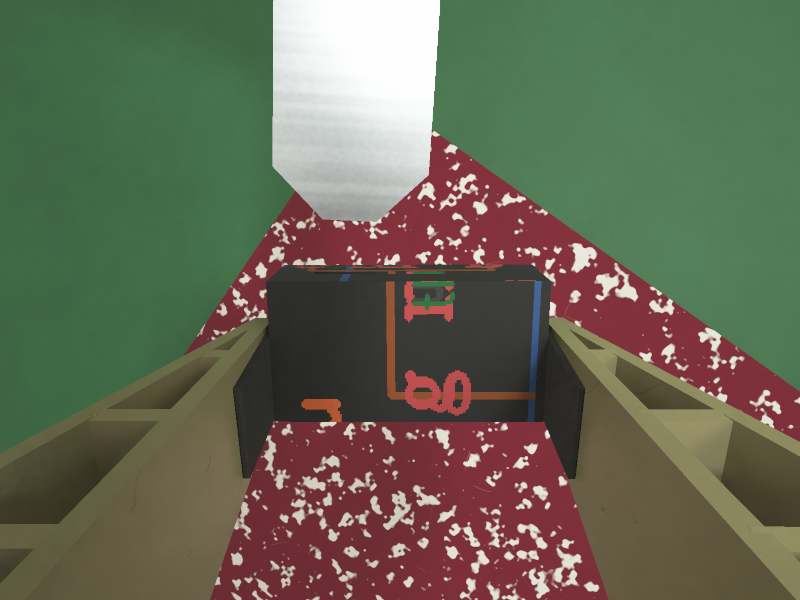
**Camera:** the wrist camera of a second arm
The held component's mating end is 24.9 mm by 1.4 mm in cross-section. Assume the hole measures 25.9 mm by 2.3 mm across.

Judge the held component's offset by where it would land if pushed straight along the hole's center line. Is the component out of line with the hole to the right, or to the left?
left
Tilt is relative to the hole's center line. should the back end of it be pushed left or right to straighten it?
left
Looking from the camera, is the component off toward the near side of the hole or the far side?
Near side
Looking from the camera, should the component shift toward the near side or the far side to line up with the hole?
Far side
